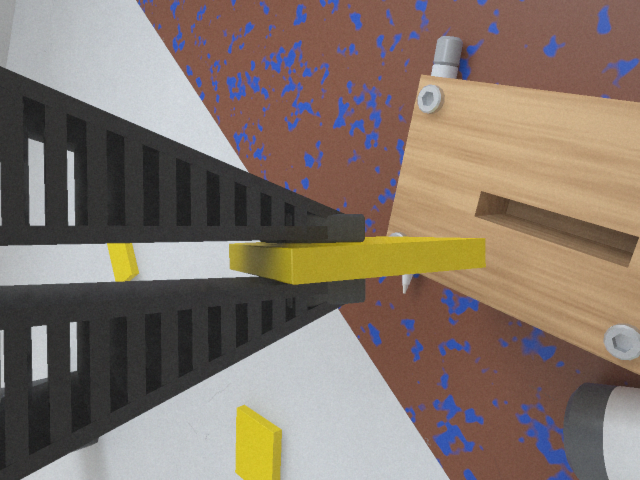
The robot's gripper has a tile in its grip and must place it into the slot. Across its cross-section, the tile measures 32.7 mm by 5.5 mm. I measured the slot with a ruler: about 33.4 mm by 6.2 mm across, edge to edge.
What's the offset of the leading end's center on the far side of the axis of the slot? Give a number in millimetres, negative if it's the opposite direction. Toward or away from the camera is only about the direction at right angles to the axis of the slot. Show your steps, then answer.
Leading end at [429, 249], slot at [547, 225]
Gap along the axis ≈ 16.1 mm
Pushed straight in, it lands at [468, 243]
Its miss has a component of 80.3 px away from the camera
Scale that way ≈ 4.24 px/mm
Offset = 80.3 / 4.24 = 18.9 mm
Answer: 18.9

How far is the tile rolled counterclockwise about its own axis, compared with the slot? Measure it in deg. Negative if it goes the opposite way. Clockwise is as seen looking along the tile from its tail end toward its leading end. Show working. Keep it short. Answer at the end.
Across its leading end, its midline runs from [429, 237] to [430, 262]
Matched to the slot, that would run from [432, 237] to [427, 261]
So it's rolled about 19° counterclockwise
Answer: 19

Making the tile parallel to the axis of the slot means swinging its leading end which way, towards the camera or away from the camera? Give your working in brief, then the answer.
Leading end at [429, 249]
30 mm back along its center line: [304, 257]
If it were straight, that would be at [331, 266]
The difference has a component of 30.5 px away from the camera
At about 3.71 px/mm, that's 30.5 / 3.71 = 8.2 mm
Its tail end leans asin(8.2 / 30) = 16° that way, so its leading end points towards the camera
Answer: away

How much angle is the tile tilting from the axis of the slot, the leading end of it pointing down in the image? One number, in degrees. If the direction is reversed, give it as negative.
5
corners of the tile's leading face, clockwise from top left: [386, 236], [486, 238], [486, 267], [386, 258]
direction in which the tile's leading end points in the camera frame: [0.89, -0.04, 0.45]
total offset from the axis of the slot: 19.0 mm
